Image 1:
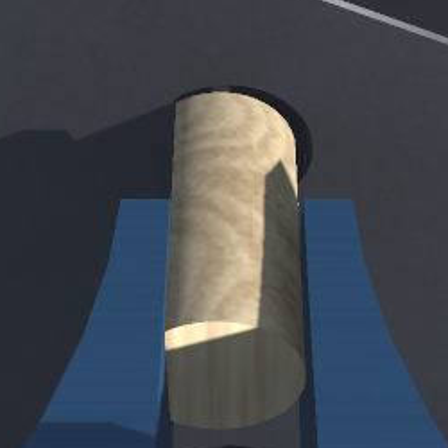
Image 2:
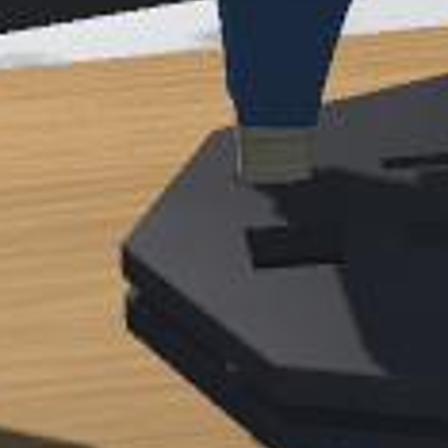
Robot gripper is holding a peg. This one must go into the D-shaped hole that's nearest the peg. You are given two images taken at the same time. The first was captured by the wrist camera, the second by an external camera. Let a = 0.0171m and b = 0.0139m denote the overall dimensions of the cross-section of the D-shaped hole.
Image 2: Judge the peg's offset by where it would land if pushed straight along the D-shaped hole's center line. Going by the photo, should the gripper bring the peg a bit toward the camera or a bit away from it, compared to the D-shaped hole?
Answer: A bit away from the camera, 1 mm.

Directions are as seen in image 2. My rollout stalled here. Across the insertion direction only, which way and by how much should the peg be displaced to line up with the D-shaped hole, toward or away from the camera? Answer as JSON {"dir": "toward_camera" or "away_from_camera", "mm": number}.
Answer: {"dir": "away_from_camera", "mm": 1}
